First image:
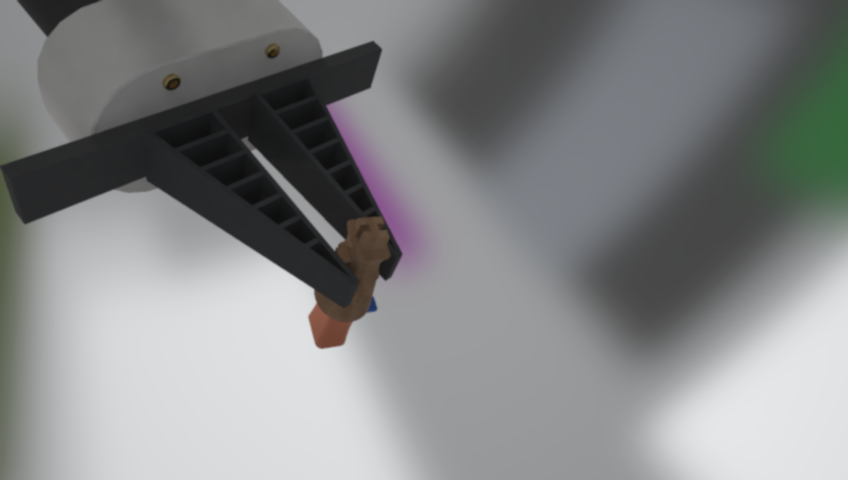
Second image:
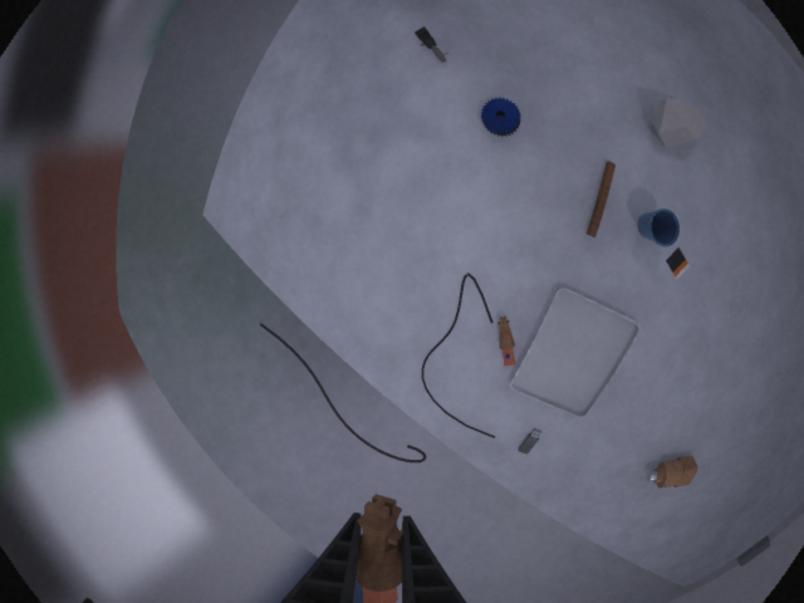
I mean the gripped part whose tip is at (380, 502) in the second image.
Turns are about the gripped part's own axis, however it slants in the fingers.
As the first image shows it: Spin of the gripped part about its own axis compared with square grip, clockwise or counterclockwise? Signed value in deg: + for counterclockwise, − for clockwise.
-24.9

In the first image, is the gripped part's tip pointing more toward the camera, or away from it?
toward

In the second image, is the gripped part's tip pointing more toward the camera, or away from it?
toward
